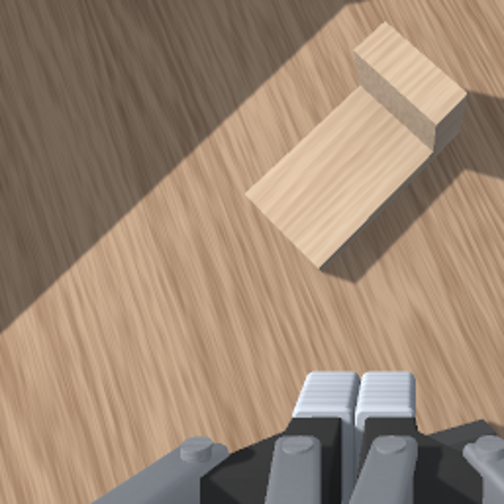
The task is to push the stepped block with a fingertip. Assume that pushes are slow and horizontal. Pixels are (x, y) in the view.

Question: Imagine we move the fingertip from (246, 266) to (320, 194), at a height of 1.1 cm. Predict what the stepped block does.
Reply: It slides along with almost no turn.
